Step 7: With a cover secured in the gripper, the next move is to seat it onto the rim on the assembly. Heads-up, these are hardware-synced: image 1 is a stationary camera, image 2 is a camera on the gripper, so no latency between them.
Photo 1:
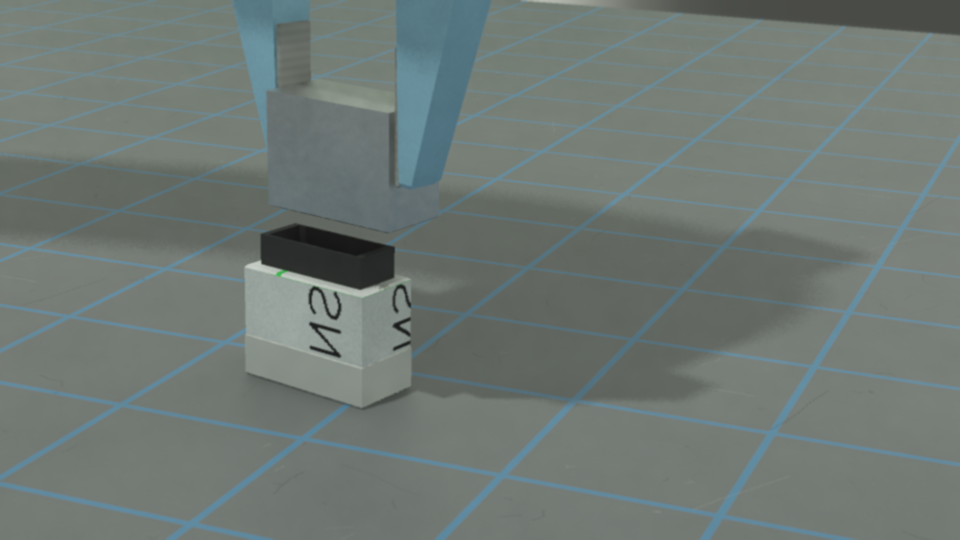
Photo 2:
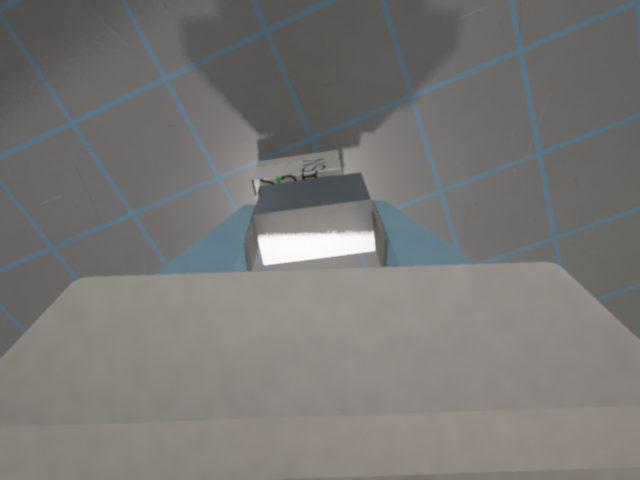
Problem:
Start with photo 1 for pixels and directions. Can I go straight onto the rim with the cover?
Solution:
Not yet. Shift the cover 6.4 mm left and 2.6 mm to the far side. Then guide it straight on.
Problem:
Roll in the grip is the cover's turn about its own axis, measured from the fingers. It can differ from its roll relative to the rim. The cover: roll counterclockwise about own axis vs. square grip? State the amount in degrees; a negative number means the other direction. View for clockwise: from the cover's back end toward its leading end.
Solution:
6
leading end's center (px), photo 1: (352, 211)
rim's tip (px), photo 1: (326, 240)
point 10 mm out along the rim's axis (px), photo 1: (326, 201)
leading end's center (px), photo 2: (314, 201)
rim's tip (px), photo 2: (299, 201)
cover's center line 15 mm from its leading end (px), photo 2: (314, 216)
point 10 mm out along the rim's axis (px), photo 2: (298, 210)
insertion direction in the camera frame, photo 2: [-0.02, -0.44, 0.90]
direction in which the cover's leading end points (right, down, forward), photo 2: [-0.02, -0.45, 0.89]
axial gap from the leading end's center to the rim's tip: 8.1 mm
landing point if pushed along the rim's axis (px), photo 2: (314, 194)
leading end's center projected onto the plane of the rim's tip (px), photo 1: (352, 243)
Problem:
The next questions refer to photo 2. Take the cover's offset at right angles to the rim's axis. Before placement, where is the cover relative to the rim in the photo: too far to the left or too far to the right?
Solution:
It's too far to the right.
